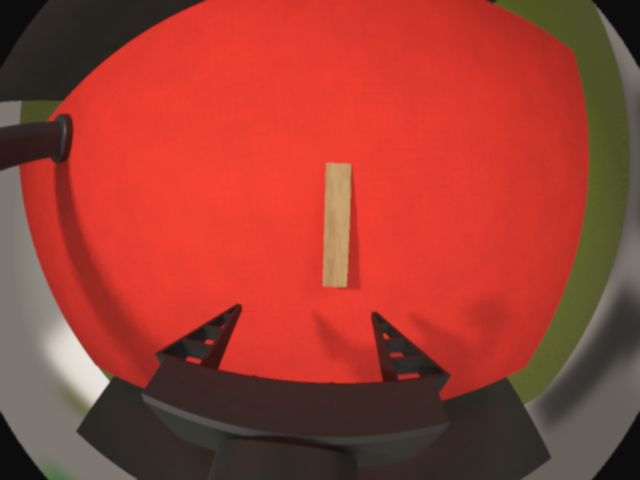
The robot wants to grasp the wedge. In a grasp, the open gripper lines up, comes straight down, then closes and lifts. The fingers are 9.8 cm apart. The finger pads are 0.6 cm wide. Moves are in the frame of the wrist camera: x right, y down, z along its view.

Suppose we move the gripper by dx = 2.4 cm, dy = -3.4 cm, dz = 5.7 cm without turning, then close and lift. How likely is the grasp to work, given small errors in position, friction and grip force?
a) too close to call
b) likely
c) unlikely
b

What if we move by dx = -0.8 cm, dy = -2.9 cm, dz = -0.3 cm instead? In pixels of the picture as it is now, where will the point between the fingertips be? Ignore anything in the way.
[293, 275]

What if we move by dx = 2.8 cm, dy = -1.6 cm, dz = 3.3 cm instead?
[340, 282]

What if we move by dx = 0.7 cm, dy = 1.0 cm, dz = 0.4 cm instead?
[315, 323]

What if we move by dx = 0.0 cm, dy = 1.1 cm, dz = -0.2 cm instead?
[305, 327]
